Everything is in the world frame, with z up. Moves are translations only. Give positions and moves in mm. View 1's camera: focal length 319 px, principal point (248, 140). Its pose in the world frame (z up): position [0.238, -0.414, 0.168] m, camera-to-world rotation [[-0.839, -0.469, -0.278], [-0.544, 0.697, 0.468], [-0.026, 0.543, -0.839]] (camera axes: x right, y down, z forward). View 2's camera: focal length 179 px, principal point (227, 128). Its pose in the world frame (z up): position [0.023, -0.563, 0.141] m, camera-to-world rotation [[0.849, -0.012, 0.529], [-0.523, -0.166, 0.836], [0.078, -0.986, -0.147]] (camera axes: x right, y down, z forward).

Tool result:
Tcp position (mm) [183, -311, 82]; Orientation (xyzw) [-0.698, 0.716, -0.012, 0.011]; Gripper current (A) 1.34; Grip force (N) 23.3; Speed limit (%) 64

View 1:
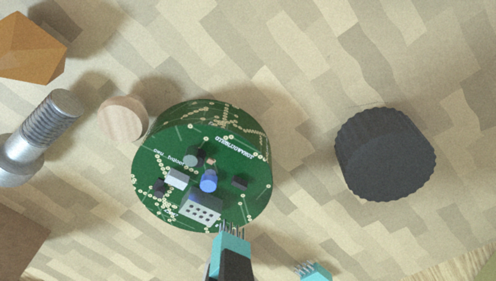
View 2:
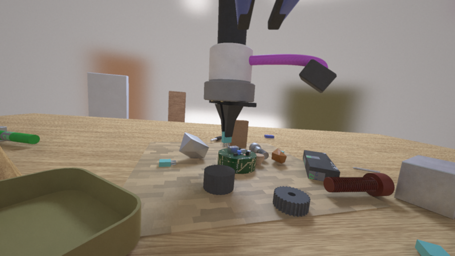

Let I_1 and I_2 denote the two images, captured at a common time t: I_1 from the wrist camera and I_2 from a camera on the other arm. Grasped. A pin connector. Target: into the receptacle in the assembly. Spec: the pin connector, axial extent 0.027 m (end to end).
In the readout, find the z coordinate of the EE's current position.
82
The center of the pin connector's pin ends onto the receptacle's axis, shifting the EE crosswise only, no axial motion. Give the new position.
[200, -308, 82]
